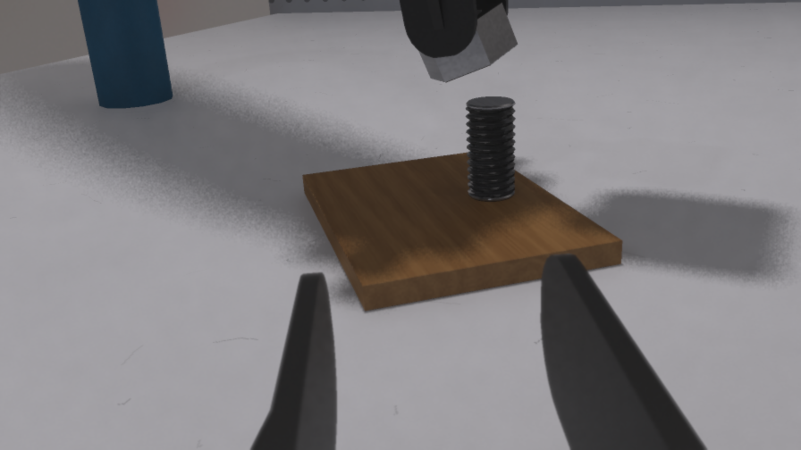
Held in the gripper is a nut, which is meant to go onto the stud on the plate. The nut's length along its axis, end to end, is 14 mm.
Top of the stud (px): [490, 101]
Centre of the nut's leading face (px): [473, 62]
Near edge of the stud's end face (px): [490, 106]
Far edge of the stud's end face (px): [489, 96]
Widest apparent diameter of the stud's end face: 46 px
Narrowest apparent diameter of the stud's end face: 10 px
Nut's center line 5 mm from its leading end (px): [467, 47]
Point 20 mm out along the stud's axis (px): [489, 36]
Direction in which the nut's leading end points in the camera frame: [0.42, 0.84, 0.35]
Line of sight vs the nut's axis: 78.4°
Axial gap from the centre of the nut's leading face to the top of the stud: 12.4 mm
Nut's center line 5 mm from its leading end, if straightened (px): [473, 46]
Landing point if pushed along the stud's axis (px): [474, 101]
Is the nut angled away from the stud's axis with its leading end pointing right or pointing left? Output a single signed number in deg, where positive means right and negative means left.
21.0
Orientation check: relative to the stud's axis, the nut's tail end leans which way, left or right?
Left
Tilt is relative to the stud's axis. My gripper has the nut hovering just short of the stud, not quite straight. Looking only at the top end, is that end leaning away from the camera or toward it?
Toward the camera.
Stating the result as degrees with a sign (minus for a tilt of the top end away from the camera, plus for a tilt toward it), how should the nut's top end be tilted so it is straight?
-3.4°
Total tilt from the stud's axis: 21.2°
